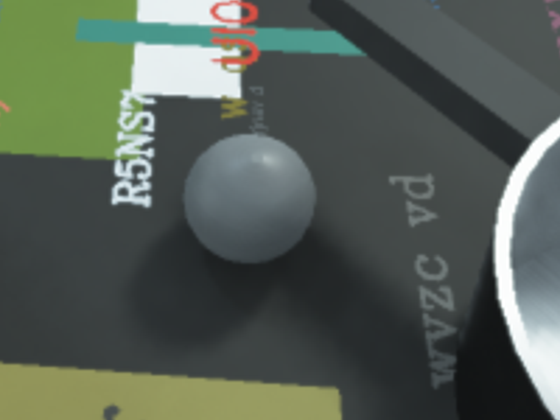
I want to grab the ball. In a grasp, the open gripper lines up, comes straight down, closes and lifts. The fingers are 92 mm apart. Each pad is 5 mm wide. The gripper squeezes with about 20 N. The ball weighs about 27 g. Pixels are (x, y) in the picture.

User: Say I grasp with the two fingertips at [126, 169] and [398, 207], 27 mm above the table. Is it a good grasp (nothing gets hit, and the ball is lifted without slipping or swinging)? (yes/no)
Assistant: yes
